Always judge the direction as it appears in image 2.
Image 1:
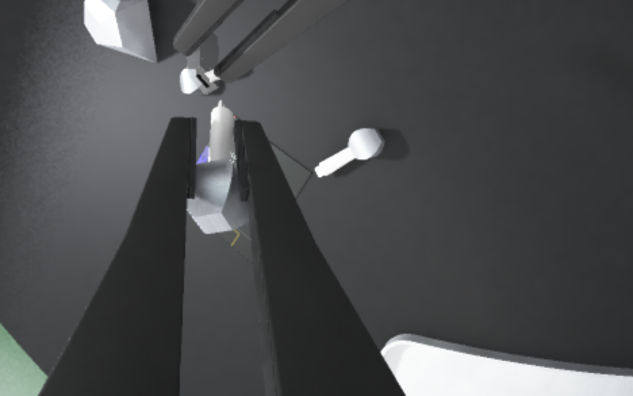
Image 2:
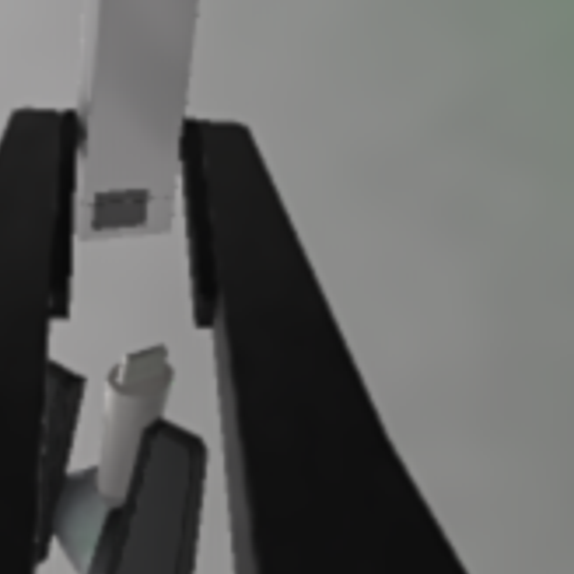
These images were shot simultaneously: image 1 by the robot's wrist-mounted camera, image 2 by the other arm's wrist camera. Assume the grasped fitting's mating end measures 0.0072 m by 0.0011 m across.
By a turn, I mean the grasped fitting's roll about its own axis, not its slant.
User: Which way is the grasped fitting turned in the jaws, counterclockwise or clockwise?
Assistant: clockwise

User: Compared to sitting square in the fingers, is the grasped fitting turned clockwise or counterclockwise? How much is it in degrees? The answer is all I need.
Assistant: clockwise, 26°
